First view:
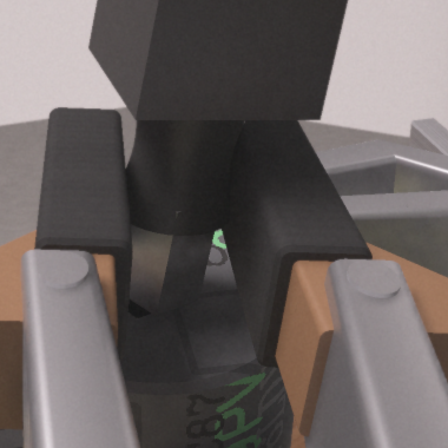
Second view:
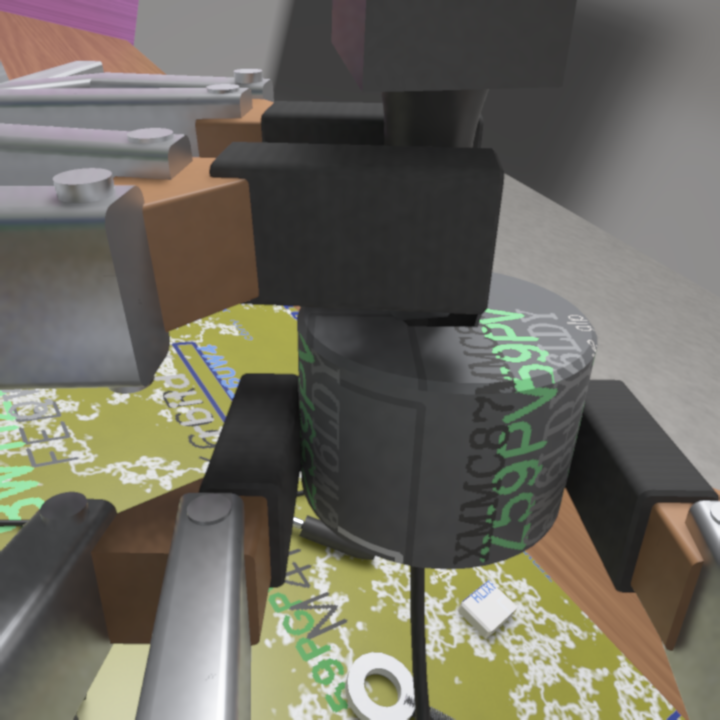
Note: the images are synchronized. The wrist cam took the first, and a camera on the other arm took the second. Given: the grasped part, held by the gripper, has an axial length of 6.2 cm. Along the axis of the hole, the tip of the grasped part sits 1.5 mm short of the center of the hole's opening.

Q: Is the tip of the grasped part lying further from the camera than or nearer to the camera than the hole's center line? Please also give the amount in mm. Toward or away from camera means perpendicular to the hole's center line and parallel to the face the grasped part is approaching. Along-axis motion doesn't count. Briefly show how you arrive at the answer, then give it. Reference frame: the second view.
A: The second view: tip at [414, 299], hole at [436, 307]
The first view: tip at [154, 286], hole at [145, 280]
Let g be the gap along the axis, d the offset away from the second view's camera, and s the offset to the right in the second view
s ≈ -3.3 mm
In the second view it looks 0.9 mm out along the axis: 0.92 g + 0.39 d + 0.01 s = 0.9
In the first view it looks 1.3 mm across the axis (right is positive): -1.0 d - 0.02 s = 1.3
Solving: g = 1.5 mm, d = -1.2 mm
Answer: Nearer, 1.2 mm
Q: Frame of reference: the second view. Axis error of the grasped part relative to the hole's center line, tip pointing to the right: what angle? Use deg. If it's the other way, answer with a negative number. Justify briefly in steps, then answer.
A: Tip at [414, 299]
30 mm back along its center line: [434, 72]
If it were straight, that would be at [431, 65]
The difference has a component of 4.2 px to the right
At about 8.71 px/mm, that's 4.2 / 8.71 = 0.5 mm
Its rear end leans asin(0.5 / 30) = 1° that way, so its tip points to the left
Answer: -1
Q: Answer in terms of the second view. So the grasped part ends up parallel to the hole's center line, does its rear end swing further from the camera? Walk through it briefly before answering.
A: If it were straight, the grasped part would be seen about 68° from end-on
It's seen about 58° from end-on
Its rear end leans 68 - 58 = 10° nearer to the camera, so its tip points further from the camera
Answer: Yes
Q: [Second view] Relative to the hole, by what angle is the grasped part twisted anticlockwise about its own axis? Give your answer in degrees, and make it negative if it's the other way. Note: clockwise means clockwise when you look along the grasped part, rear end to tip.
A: 8
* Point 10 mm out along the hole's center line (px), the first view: [144, 221]
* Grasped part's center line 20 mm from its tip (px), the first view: [180, 160]
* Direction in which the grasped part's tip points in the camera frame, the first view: [-0.13, 0.91, 0.39]
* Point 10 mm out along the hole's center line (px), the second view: [443, 240]
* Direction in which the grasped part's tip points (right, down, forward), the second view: [-0.02, 0.79, 0.62]
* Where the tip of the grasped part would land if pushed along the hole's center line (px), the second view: [413, 309]
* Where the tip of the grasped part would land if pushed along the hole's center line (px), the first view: [154, 295]
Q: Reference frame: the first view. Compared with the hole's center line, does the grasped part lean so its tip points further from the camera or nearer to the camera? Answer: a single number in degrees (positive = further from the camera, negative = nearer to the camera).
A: -1
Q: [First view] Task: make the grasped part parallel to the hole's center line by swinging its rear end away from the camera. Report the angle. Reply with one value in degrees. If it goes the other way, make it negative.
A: -1
